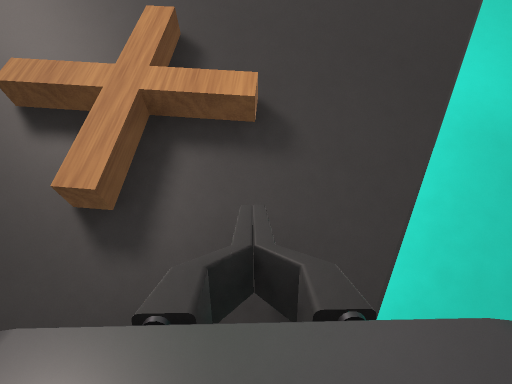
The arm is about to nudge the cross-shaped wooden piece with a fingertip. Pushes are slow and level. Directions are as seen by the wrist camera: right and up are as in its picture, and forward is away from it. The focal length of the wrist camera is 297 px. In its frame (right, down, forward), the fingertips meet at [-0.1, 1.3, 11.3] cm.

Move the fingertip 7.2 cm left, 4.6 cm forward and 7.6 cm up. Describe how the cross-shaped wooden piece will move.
It slides along with almost no turn.
